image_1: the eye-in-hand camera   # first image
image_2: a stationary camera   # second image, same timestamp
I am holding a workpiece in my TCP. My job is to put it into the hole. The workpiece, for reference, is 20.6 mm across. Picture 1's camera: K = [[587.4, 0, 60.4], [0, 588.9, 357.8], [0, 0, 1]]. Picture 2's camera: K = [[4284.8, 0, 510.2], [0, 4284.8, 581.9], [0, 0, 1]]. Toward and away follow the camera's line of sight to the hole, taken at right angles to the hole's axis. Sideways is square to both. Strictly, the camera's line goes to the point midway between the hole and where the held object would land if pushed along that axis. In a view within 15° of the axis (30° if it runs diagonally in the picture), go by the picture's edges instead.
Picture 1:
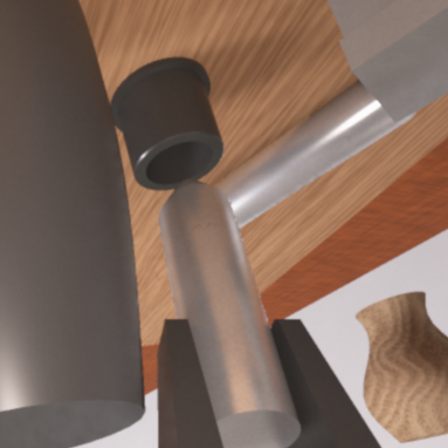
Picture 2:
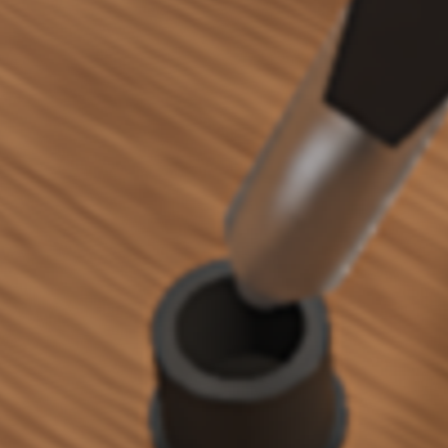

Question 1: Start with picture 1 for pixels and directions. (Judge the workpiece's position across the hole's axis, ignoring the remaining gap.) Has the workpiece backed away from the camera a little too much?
No

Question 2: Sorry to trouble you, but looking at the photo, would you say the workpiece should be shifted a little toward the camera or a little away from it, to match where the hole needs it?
away

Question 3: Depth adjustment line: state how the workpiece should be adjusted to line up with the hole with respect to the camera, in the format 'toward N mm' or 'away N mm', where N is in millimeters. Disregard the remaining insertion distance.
away 3.6 mm

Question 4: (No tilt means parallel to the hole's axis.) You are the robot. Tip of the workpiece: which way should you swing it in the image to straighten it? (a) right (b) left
b

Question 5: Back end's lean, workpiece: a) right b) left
b

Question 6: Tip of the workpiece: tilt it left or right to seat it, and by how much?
Left by 2°

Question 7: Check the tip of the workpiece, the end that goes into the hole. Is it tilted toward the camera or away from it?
Away from it

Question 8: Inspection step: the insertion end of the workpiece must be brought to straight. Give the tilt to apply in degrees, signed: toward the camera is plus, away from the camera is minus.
23°

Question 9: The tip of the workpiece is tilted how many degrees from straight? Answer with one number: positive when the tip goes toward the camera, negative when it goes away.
-23°
